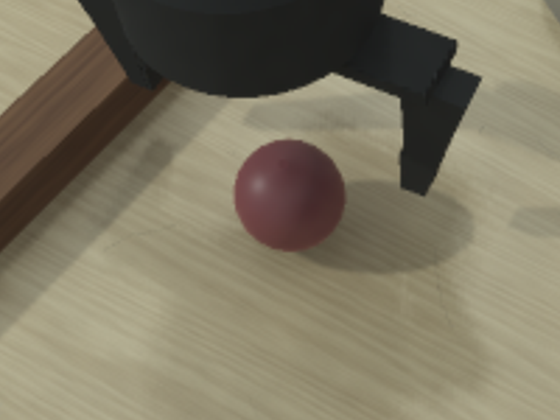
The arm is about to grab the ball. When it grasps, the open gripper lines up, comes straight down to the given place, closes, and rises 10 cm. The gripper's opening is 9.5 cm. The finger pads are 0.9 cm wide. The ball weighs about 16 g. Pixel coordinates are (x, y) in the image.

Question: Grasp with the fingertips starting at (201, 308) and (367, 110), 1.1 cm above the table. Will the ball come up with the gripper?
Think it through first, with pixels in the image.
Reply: Way in: clear.
The fingers overlap it by 2.6 cm from their tips.
Width at the pads: 3.7 cm
Once gripped, the pads press on it head-on.
Weight: about 16 g
Center of mass: (289, 195), 0.2 cm horizontally from the middle of where it's gripped
The pads can hold that.
Answer: Yes.
